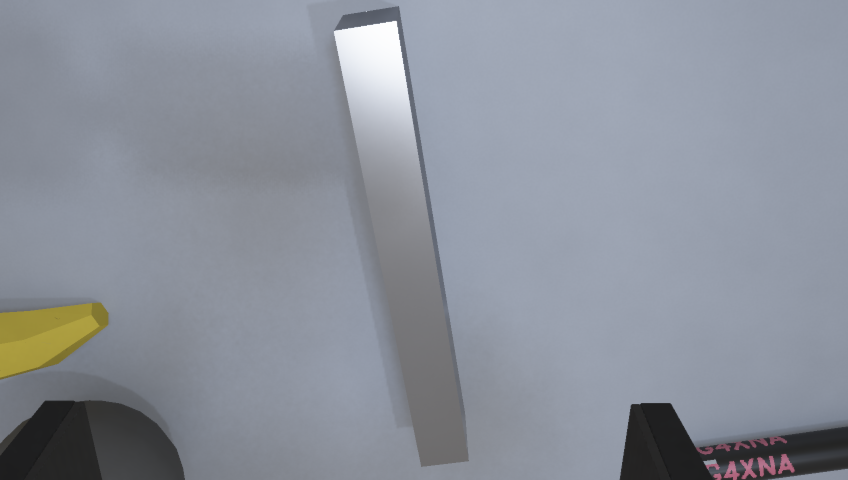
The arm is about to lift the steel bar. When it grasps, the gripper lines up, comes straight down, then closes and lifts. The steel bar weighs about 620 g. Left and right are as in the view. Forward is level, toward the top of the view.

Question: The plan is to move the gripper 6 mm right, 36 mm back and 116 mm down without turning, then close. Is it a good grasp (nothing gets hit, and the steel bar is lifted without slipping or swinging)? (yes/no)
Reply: no

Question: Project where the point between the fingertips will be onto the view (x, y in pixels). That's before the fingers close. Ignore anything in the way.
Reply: (410, 296)

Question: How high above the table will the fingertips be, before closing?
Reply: 35 mm
